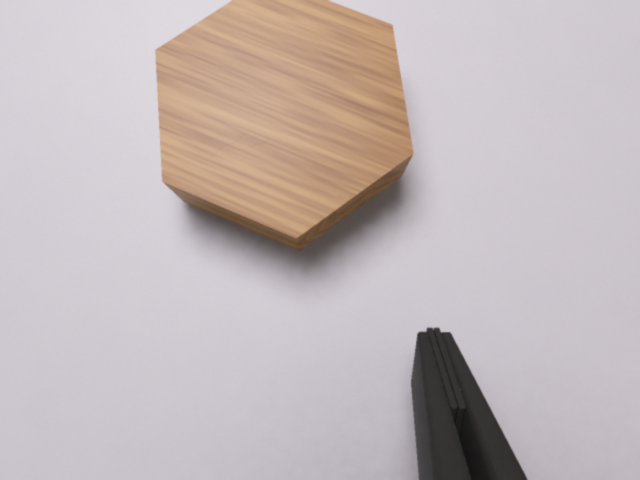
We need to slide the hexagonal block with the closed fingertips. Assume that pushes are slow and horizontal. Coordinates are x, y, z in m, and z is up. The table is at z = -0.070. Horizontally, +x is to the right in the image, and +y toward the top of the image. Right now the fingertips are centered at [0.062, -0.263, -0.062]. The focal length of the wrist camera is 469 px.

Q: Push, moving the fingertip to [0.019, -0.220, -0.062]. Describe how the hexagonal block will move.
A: It slides, and turns clockwise by about 30° (seen from above).

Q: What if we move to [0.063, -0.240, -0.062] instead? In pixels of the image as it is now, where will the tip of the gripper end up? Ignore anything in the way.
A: [428, 251]
